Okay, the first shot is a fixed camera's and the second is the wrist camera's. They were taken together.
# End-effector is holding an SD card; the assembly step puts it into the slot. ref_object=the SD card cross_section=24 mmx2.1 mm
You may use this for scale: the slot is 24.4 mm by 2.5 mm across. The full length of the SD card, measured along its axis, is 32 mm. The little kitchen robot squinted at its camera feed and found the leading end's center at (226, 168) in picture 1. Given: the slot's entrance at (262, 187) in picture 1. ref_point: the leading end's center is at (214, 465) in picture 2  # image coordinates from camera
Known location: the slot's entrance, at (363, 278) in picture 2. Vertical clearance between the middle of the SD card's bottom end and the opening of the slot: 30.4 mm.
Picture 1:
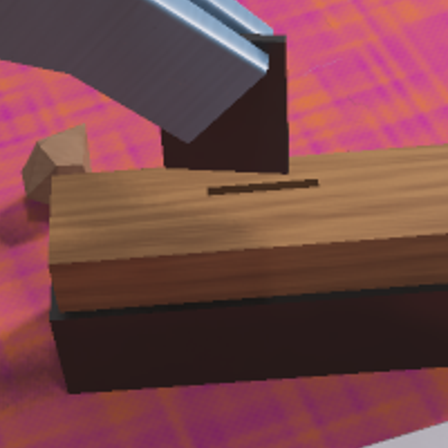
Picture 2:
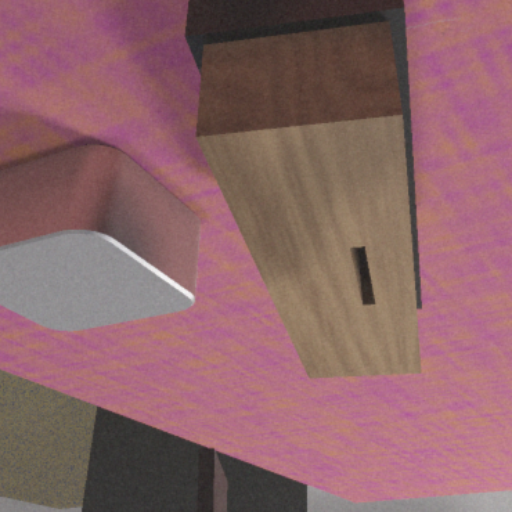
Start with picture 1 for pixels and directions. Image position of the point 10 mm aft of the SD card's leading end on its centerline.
(224, 129)

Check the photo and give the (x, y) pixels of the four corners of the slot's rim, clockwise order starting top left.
(207, 187), (318, 178), (318, 186), (207, 195)

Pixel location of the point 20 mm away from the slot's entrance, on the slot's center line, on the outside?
(258, 120)

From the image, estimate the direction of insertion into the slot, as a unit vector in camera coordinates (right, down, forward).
[0.09, 0.63, 0.77]

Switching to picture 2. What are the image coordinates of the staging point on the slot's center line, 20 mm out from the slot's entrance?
(373, 397)

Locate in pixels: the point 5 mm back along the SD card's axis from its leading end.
(213, 504)

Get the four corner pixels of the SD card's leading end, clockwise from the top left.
(199, 447), (214, 447), (227, 479), (214, 480)

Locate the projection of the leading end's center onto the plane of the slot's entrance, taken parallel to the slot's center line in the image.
(223, 271)

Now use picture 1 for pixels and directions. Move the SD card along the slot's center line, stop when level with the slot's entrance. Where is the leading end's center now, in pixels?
(236, 271)

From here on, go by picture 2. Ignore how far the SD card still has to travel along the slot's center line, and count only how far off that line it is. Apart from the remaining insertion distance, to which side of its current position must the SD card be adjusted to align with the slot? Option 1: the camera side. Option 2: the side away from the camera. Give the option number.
2

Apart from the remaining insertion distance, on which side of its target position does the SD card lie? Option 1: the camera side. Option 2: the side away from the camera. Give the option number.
1

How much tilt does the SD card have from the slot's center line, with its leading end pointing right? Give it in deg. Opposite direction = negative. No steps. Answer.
-2

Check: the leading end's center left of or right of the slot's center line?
Left

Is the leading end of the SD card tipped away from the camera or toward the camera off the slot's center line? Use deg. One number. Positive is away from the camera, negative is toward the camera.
-1

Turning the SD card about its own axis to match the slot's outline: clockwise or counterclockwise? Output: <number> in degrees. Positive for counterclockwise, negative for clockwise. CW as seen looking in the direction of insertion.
9
